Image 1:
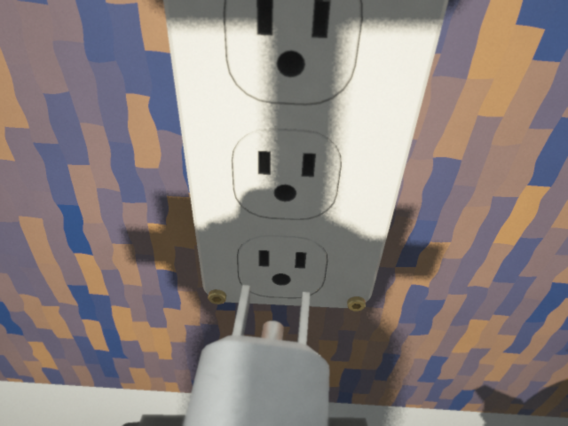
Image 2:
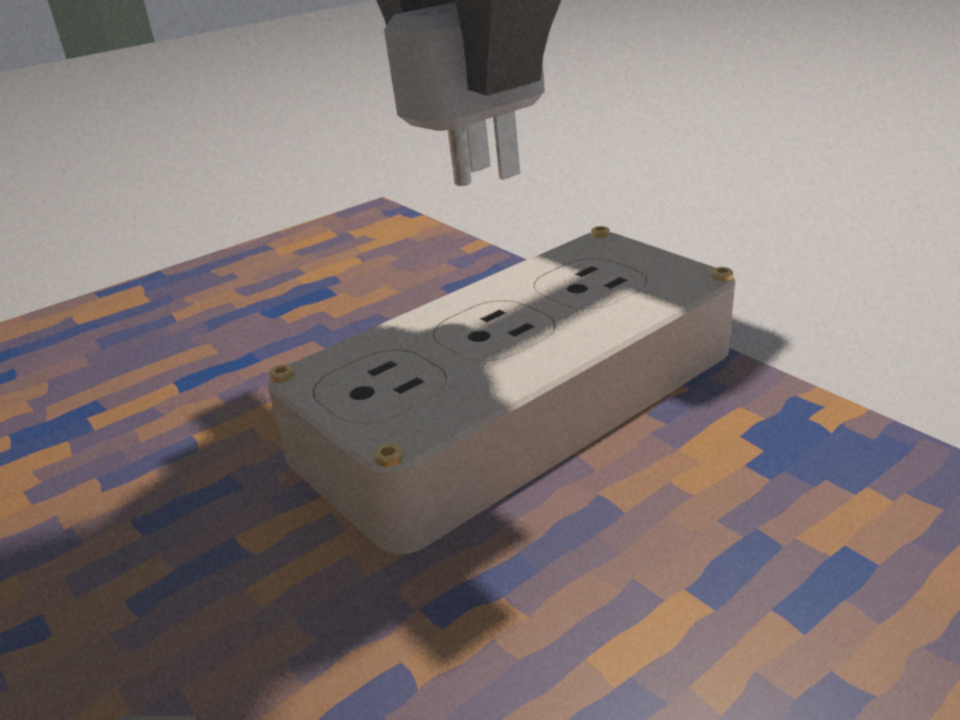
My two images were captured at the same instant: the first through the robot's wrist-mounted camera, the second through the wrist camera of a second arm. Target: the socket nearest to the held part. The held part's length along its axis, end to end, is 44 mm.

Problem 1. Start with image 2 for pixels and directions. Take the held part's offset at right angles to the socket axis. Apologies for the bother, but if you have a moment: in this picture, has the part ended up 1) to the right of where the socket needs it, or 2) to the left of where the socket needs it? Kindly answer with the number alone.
2

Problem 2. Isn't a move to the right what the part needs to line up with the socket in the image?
Yes

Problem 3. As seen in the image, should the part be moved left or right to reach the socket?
Right

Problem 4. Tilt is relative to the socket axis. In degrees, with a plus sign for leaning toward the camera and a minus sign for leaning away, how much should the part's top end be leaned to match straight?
+3°

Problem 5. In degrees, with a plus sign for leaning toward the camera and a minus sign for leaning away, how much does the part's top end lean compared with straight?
-3°

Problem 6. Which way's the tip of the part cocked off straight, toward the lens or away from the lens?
Toward

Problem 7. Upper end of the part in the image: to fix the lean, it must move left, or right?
right
